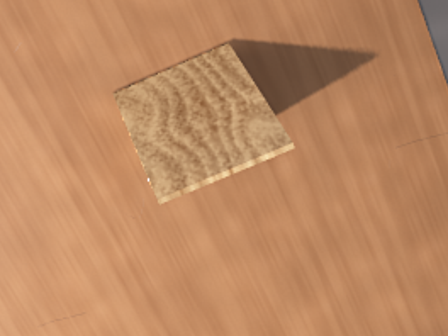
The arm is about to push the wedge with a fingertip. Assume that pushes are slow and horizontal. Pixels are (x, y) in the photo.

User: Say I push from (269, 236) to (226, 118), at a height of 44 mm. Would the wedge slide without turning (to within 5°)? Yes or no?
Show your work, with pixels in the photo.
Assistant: In the photo, it goes mostly up.
The center of mass is at (197, 128). Projected to the push's height, it's at (210, 139).
The push's line passes right of the center of mass.
Pushing up, right of the center of mass, turns it counterclockwise.
Answer: No
